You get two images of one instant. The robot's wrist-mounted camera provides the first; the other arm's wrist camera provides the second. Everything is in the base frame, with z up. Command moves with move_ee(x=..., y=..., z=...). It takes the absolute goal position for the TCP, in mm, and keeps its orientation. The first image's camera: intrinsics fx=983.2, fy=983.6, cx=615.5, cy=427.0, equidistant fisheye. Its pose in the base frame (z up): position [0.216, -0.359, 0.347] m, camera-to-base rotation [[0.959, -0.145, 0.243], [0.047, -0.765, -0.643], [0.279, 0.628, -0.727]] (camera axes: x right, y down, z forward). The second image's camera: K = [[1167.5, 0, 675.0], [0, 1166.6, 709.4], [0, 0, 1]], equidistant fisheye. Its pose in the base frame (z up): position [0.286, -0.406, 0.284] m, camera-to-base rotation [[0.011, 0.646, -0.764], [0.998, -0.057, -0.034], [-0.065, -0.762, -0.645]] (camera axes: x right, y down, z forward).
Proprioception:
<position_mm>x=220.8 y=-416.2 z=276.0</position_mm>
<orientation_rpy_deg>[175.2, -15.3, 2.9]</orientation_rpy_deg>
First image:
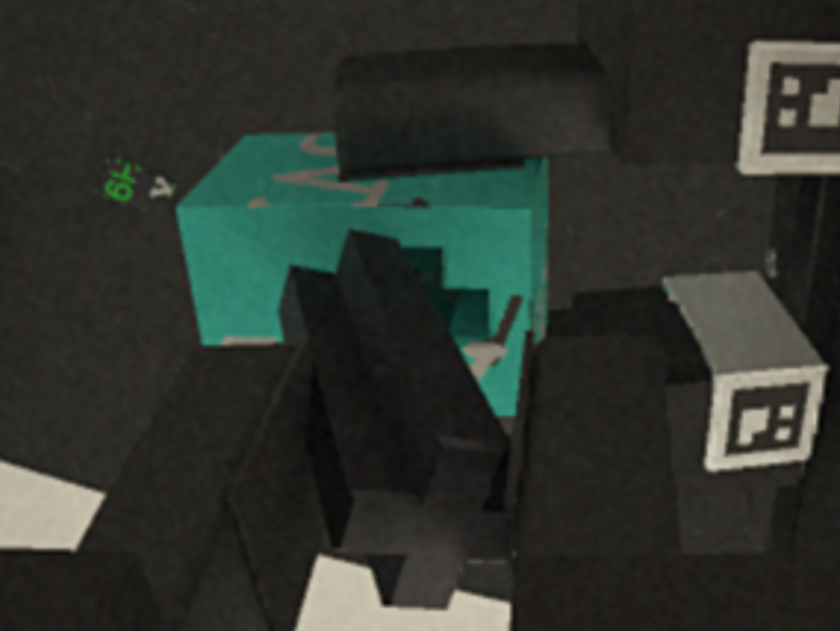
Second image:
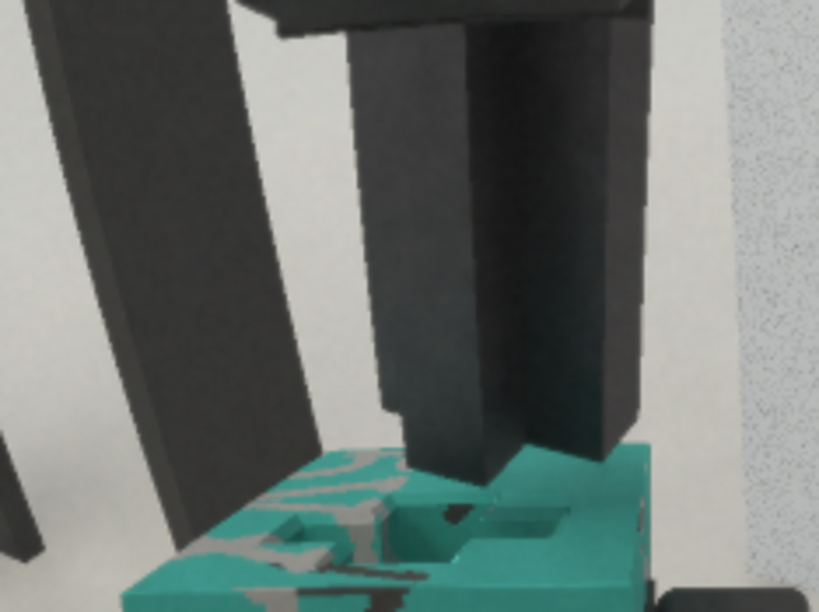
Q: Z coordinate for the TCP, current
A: 276.0
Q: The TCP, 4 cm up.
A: move_ee(x=220.8, y=-416.2, z=316.0)
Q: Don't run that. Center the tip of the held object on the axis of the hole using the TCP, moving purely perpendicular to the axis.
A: move_ee(x=226.5, y=-421.4, z=278.2)
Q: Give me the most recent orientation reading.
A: [175.2, -15.3, 2.9]
